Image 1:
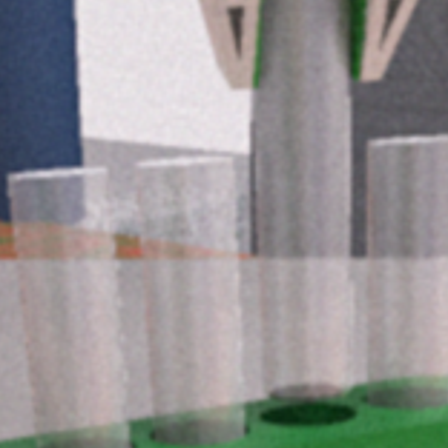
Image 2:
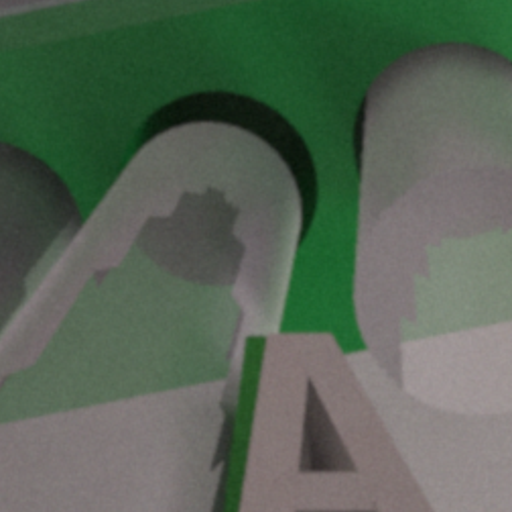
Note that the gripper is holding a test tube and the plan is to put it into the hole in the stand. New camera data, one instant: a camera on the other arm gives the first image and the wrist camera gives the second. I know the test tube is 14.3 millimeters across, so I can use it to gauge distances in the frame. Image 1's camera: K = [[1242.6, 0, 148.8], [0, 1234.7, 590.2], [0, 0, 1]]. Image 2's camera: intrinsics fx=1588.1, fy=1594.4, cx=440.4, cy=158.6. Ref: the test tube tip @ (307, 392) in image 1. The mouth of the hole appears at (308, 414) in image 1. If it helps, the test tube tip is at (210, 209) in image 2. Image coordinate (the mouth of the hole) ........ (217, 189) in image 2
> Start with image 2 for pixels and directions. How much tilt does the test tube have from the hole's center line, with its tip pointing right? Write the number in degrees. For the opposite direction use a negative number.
0
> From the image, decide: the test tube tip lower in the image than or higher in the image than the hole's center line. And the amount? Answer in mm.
Lower, 0.7 mm
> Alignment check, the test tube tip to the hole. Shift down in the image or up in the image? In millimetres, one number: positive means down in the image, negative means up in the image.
-0.7
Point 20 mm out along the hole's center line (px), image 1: (305, 291)
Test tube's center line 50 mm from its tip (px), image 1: (300, 60)
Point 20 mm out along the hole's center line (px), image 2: (187, 257)
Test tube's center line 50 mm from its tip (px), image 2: (97, 464)
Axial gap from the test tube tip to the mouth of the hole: 3.8 mm
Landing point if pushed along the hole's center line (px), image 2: (215, 198)
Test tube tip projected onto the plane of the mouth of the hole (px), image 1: (307, 415)
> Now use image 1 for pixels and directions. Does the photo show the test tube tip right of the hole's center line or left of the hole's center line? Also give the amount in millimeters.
0.0 mm
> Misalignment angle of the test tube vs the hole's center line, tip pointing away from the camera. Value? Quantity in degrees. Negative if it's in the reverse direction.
0
